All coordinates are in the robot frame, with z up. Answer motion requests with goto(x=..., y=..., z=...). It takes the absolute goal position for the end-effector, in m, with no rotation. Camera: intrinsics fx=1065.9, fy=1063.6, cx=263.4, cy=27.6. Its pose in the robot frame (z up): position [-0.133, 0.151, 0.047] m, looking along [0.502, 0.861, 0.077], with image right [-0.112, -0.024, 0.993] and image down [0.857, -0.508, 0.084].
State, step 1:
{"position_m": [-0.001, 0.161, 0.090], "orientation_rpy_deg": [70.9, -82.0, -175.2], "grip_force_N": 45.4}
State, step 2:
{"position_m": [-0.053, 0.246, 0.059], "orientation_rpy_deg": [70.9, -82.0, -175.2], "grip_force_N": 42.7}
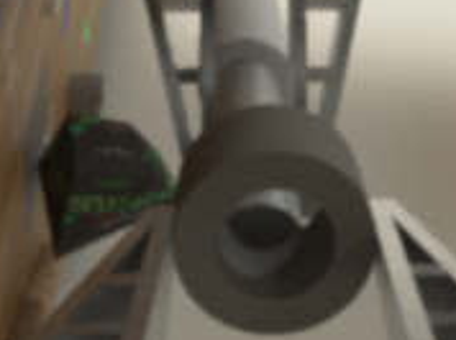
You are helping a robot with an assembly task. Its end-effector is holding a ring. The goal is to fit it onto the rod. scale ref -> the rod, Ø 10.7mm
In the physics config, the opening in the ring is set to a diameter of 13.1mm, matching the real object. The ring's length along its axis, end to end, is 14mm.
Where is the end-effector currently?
[-0.053, 0.246, 0.059]
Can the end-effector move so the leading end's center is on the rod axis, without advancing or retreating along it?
goto(x=-0.046, y=0.244, z=0.059)
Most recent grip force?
42.7 N
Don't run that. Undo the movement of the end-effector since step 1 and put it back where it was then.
goto(x=-0.001, y=0.161, z=0.090)
